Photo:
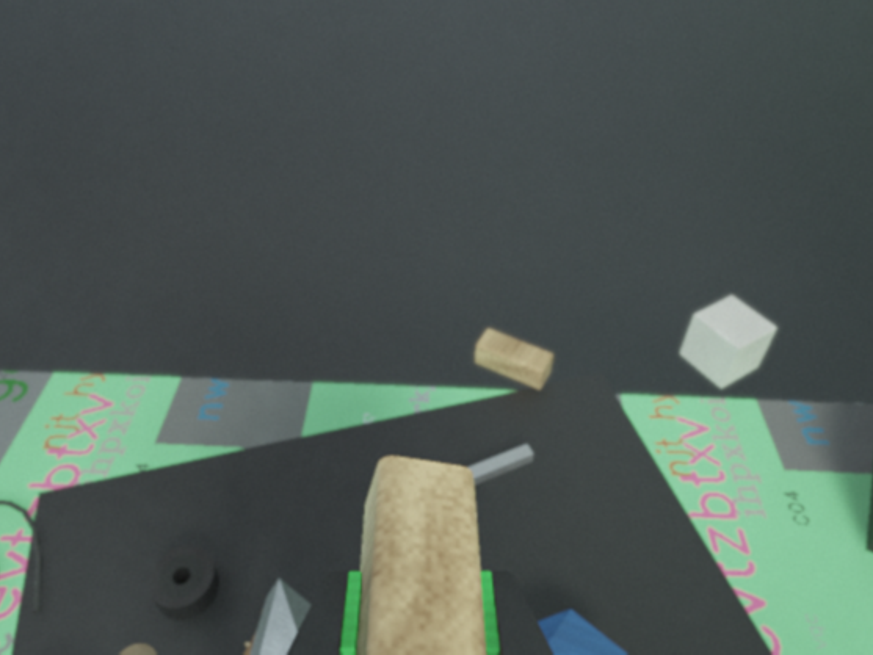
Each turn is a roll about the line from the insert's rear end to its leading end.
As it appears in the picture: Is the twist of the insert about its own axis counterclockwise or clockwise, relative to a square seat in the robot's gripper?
clockwise
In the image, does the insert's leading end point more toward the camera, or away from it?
away
